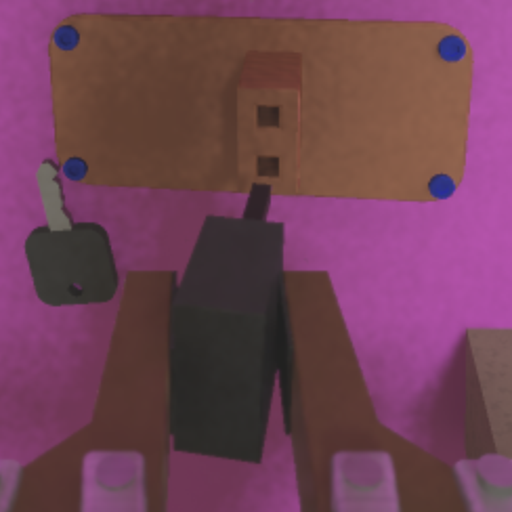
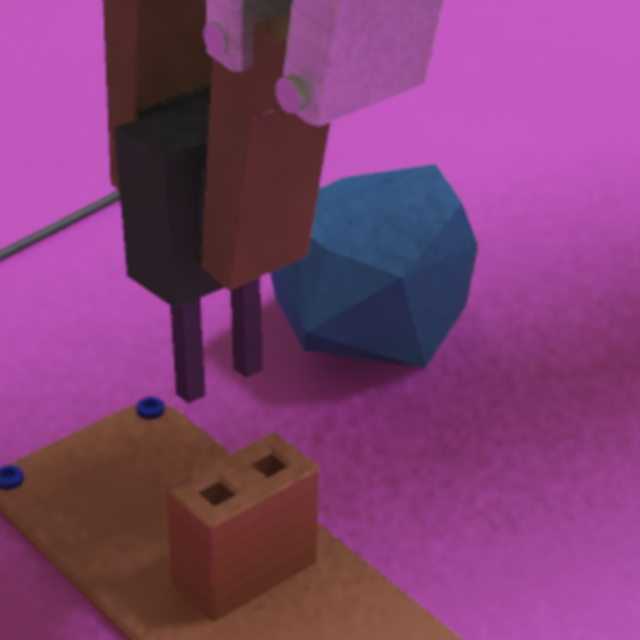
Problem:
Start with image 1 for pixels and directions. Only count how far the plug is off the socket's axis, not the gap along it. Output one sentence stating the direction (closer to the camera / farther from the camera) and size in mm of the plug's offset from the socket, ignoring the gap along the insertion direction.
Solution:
The plug is 4.8 mm farther from the camera.

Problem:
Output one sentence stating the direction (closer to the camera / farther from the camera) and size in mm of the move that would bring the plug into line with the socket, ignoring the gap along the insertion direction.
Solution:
Move it 4.8 mm closer to the camera.

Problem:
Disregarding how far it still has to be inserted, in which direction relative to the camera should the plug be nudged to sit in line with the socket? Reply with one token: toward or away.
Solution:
toward

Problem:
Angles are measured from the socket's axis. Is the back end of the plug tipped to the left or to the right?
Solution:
left

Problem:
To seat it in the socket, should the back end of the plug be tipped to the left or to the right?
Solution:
right

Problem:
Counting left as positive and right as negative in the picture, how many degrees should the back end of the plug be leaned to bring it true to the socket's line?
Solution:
-4°
